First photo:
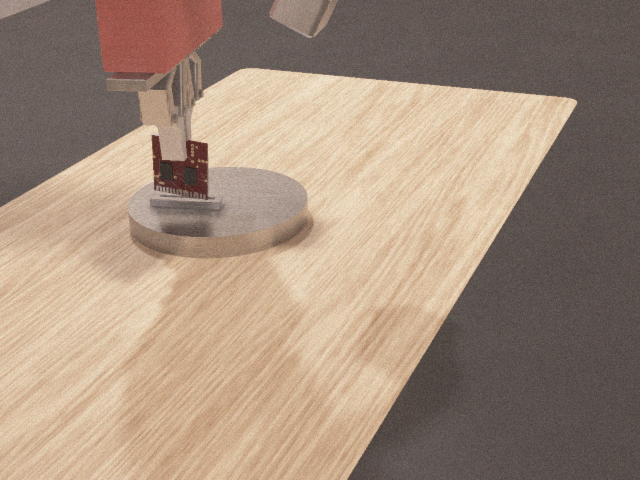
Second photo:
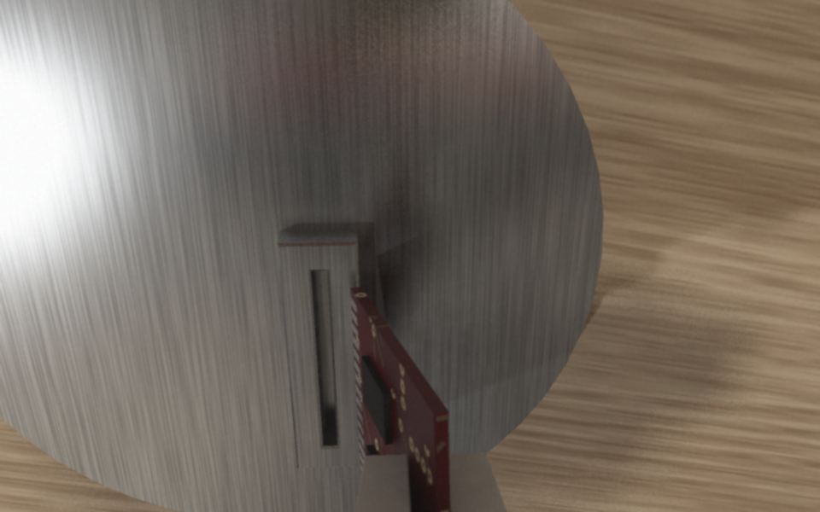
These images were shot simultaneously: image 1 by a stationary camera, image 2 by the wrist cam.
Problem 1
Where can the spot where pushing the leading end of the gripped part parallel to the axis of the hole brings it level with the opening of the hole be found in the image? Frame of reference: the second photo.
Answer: (361, 370)

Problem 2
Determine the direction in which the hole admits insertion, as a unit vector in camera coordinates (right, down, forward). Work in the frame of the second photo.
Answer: [-0.04, -0.45, 0.89]

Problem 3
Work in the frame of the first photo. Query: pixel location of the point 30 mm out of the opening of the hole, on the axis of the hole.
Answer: (182, 148)

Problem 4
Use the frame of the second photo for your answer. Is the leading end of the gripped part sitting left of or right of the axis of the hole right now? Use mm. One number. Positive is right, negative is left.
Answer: 5.7

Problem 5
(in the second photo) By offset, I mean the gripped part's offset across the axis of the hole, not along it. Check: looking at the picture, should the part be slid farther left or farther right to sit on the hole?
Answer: Farther left

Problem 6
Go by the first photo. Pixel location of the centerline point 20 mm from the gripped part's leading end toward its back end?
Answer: (180, 166)

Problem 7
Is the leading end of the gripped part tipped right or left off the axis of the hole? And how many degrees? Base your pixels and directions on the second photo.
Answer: left, 14°

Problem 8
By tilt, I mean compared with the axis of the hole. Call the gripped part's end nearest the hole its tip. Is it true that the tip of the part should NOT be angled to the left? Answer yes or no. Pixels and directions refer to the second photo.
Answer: yes

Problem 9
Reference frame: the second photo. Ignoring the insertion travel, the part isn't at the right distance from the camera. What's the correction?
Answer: Bring it closer to the camera.

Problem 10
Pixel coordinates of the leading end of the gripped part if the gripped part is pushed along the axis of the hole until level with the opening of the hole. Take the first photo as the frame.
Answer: (181, 200)

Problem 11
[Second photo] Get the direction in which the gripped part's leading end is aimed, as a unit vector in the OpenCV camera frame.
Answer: [-0.29, -0.29, 0.91]

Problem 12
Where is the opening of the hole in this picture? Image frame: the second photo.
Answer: (324, 364)

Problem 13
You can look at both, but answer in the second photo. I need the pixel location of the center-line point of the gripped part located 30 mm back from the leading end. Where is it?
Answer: (418, 496)

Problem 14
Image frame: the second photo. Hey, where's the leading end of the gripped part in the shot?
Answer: (360, 384)

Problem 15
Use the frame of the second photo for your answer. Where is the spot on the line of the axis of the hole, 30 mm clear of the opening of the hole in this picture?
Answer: (310, 504)

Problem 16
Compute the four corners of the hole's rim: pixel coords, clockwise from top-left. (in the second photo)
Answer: (310, 272), (326, 271), (337, 447), (322, 447)

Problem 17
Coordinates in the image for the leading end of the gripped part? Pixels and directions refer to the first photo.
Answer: (181, 194)

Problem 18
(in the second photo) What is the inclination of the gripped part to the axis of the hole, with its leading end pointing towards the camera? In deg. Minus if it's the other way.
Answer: -10

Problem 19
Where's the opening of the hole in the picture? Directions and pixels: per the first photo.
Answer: (187, 197)
